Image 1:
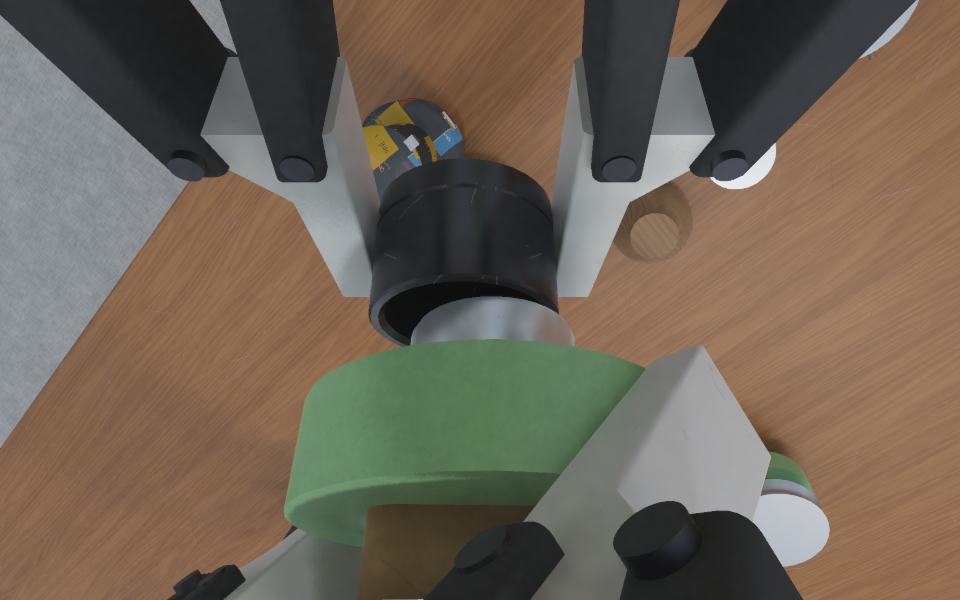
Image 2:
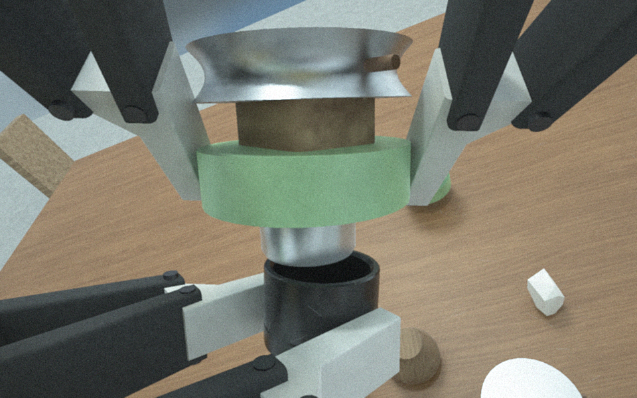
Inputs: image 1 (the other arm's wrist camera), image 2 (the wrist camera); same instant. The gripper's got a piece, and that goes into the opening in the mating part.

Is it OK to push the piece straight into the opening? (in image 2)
Not yet. Tilt the piece's back end 3° right and 3° farther from the camera, pivoting on its leading end. Shift the piece 3.9 mm right and 3.3 mm closer to the camera. Then slide it straight in.
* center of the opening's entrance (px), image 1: (464, 323)
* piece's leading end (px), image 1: (492, 337)
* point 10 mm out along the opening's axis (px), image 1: (463, 376)
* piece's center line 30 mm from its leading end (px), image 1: (491, 518)
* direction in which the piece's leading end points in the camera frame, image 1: [0.01, -0.84, 0.54]
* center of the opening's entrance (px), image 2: (321, 262)
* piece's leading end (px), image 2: (308, 248)
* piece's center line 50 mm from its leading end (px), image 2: (301, 73)
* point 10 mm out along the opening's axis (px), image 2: (322, 229)
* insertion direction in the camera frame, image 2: [-0.02, 0.98, 0.18]
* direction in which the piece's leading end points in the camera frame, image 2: [0.03, 0.97, 0.24]
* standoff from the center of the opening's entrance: 3.3 mm
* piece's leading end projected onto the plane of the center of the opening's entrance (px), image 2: (308, 258)
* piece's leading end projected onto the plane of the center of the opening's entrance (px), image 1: (492, 320)

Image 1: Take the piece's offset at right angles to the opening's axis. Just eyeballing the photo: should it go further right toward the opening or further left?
It should go further left.
